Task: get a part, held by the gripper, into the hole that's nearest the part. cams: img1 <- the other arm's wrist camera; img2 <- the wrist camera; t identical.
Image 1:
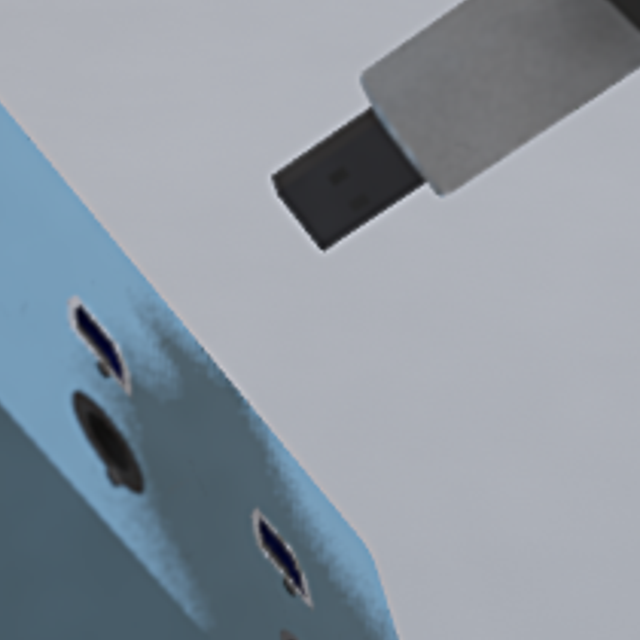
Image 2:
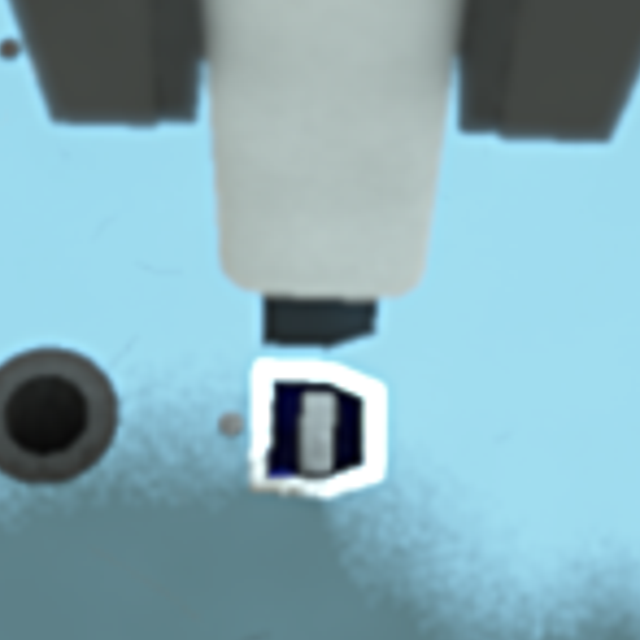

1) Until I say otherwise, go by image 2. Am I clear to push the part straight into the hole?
Yes. It's lined up and straight, so slide it straight in.
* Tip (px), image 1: [293, 208]
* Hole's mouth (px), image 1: [98, 340]
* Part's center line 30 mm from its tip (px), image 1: [563, 24]
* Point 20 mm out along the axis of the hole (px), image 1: [260, 231]
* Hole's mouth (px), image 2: [317, 428]
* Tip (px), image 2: [320, 294]
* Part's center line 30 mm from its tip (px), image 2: [329, 47]
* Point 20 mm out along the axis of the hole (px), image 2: [321, 320]
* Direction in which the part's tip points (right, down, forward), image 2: [0.07, 0.50, 0.86]
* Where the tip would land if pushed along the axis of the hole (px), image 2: [315, 428]
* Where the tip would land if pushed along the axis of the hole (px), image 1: [98, 340]
